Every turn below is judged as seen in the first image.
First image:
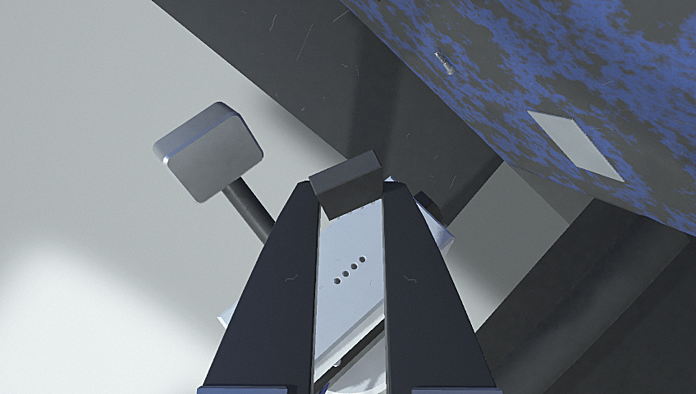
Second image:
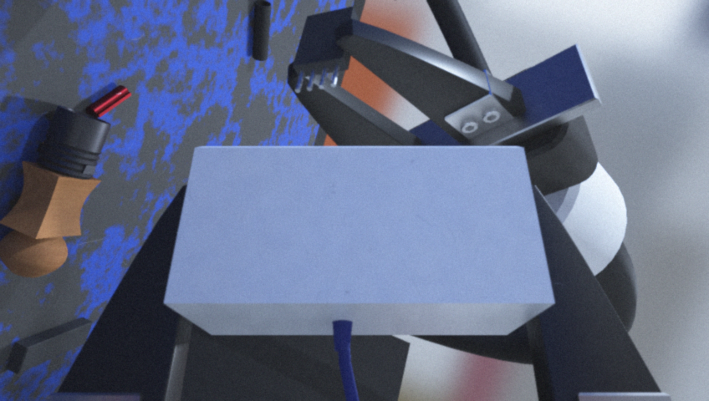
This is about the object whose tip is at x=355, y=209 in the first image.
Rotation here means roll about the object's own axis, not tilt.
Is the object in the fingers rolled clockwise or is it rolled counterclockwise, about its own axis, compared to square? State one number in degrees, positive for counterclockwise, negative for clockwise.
24
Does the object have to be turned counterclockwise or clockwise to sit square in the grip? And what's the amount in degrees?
Clockwise, 24°
